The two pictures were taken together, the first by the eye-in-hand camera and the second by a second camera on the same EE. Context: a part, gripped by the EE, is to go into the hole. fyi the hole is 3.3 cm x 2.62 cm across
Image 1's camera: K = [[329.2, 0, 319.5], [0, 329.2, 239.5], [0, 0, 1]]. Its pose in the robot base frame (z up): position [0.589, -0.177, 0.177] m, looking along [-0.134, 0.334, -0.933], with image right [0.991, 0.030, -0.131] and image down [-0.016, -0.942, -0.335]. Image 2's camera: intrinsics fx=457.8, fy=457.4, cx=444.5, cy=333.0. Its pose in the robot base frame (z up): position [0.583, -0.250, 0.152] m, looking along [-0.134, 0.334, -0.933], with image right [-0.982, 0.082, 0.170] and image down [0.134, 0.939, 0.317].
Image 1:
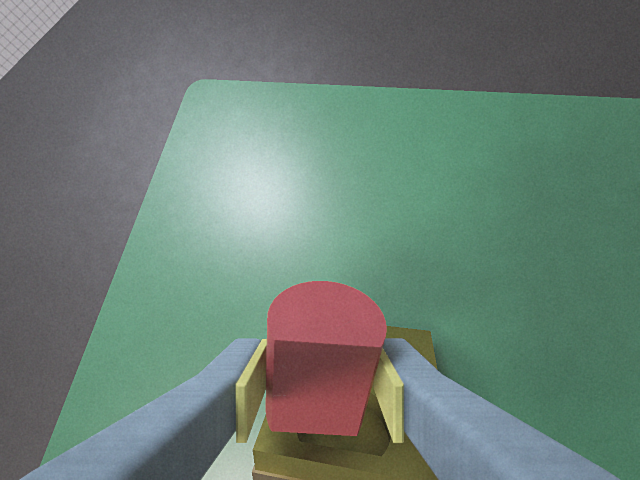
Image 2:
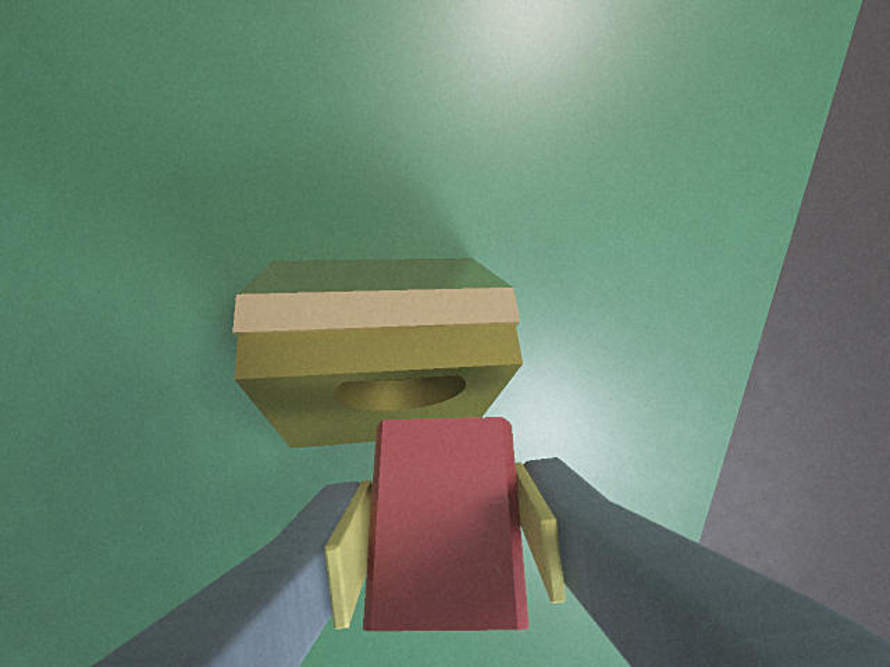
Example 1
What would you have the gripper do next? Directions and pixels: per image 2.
Swing the part's tail end 6° to the right and 5° further from the camera, pivoting on its leading end. Roll it 11° clockwise, as seen from its tail end. Shift the part 9.6 mm to the left and 3.9 mm further from the camera. Then push it straight in.
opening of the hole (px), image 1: x=343, y=421
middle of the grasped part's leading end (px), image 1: x=314, y=405
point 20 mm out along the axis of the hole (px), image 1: x=345, y=379
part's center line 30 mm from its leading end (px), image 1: x=323, y=340
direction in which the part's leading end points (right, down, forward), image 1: [-0.09, 0.86, 0.50]
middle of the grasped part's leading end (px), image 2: x=444, y=431
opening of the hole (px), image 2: x=400, y=391
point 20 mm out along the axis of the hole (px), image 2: x=406, y=473
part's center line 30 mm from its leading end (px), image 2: x=445, y=576
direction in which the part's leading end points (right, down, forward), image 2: [-0.01, -0.87, 0.50]
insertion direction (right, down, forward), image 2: [-0.11, -0.90, 0.42]
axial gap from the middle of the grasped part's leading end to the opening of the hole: 11.9 mm
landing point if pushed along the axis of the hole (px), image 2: x=439, y=383
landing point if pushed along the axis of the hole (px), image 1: x=315, y=430
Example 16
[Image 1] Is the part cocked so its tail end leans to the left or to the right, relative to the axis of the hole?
right
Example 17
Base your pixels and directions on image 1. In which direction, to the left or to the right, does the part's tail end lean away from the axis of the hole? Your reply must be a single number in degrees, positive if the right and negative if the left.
6
